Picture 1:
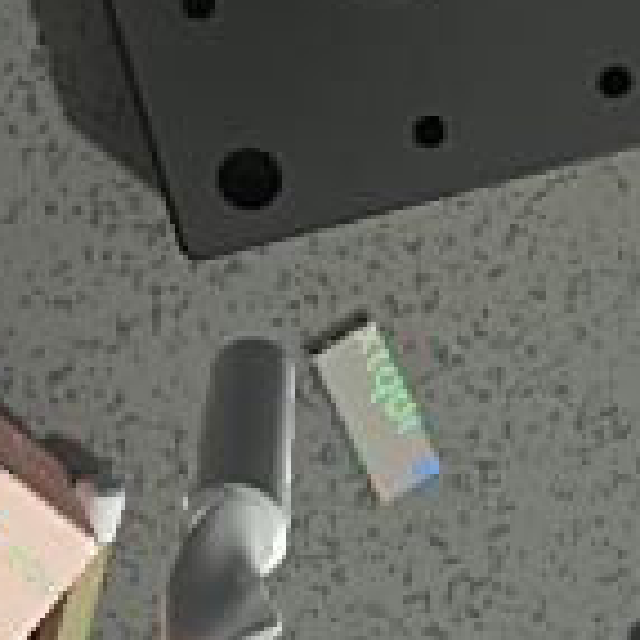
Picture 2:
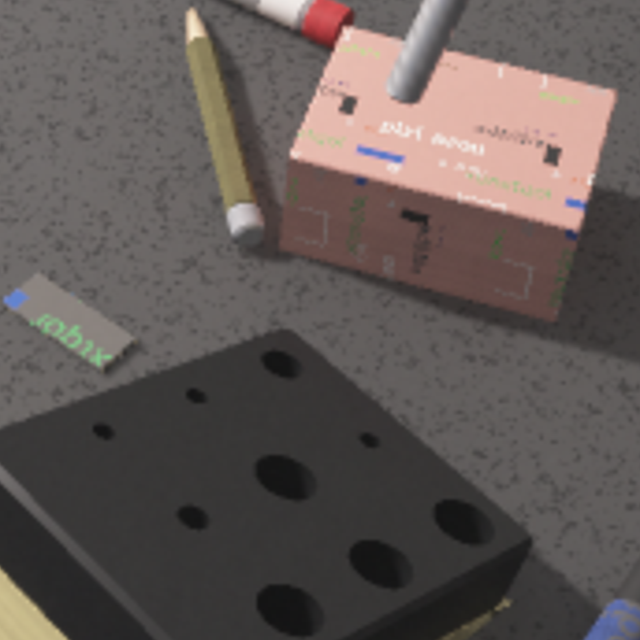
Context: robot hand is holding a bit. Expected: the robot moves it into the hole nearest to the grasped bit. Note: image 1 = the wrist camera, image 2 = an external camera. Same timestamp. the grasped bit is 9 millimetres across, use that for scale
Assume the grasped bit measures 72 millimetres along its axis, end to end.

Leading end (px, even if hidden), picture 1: [253, 373]
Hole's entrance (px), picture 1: [249, 179]
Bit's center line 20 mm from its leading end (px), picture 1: [241, 465]
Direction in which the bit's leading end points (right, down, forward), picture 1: [0.11, -0.21, 0.97]
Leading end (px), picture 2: [401, 96]
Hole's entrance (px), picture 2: [282, 364]
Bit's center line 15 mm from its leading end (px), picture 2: [427, 39]
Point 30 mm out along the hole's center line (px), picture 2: [322, 270]
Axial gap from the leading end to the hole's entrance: 81.3 mm
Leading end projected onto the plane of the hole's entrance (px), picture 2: [285, 368]
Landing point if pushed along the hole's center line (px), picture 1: [248, 170]
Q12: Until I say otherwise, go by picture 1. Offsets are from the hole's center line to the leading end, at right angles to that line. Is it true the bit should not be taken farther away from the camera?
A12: No
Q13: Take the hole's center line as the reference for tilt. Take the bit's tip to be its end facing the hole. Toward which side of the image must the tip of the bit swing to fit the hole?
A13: Left
